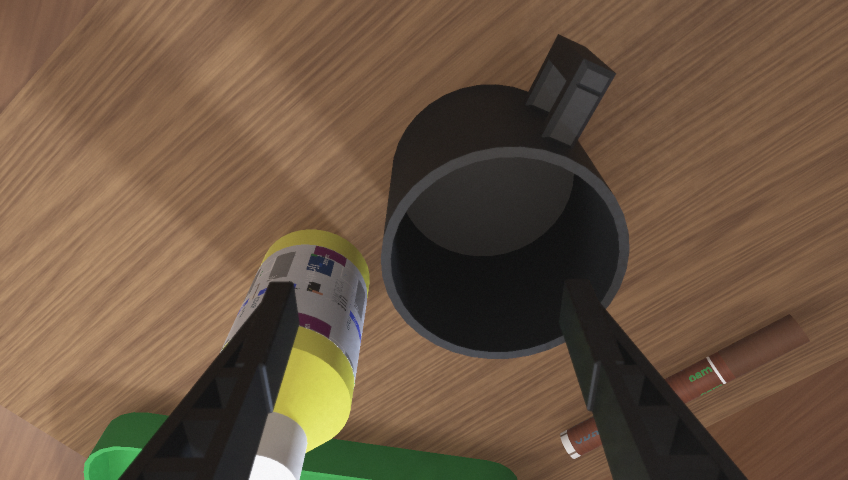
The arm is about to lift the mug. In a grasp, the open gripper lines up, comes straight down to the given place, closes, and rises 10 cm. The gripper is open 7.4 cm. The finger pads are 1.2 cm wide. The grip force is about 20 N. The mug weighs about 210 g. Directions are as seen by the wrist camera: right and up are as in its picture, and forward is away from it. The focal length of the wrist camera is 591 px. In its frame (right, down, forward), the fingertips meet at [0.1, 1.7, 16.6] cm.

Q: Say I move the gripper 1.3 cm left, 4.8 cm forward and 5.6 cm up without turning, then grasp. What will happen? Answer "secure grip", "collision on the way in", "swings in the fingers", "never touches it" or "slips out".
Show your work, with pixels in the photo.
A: Open fingertips: [289, 134] and [493, 132]
Their height above the table: 4.8 cm
Way in: a finger hits the mug at [519, 156].
Answer: collision on the way in

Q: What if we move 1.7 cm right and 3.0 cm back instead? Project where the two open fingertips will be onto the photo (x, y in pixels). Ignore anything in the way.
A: [341, 317] and [664, 315]

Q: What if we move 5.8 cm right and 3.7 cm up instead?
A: [504, 172] and [769, 170]

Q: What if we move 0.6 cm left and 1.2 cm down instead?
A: [274, 345] and [538, 343]

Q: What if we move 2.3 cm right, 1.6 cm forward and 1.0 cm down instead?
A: [381, 329] and [622, 327]

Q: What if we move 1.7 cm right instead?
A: [356, 303] and [621, 301]

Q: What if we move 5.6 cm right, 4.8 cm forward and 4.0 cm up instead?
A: [480, 178] and [685, 176]

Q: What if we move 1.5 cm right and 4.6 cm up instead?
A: [348, 139] and [613, 137]

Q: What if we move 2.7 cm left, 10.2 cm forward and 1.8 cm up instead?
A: [284, 240] and [448, 238]
